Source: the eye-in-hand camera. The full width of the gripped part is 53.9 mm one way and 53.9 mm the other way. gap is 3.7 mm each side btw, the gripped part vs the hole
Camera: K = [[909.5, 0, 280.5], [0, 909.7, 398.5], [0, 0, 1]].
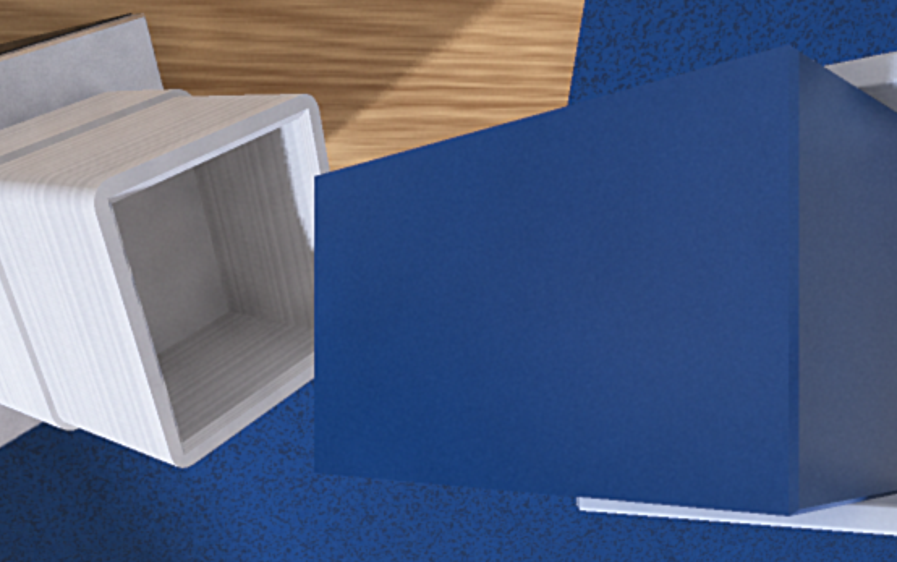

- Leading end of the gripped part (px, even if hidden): (410, 331)
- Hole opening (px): (247, 279)
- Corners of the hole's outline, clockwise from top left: (117, 204), (304, 118), (344, 335), (187, 444)
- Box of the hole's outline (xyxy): [117, 118, 344, 444]
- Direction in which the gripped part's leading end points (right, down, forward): [-0.65, 0.00, 0.76]
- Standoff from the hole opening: 56.4 mm
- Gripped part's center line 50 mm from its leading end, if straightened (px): (656, 379)
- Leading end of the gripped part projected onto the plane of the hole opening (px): (220, 295)
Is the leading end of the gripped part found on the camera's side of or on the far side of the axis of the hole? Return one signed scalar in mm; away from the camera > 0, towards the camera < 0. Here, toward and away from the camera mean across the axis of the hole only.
-7.9
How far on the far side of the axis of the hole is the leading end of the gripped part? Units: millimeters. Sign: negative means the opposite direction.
-7.9
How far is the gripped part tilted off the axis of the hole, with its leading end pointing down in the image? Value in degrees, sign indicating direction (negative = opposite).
+11.5
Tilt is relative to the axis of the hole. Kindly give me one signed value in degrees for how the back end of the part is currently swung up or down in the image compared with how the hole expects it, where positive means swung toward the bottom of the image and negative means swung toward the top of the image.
-11.5°
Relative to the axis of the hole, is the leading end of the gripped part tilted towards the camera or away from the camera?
Away
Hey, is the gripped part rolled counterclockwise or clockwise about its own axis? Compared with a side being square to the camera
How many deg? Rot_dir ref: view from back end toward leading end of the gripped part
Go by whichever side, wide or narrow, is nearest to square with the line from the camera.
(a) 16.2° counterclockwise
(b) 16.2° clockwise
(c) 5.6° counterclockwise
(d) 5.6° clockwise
d
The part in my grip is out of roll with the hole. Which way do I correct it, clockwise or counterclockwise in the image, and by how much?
Counterclockwise, by 28.3°.
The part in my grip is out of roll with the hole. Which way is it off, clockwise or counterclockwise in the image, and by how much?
Clockwise, by 28.3°.
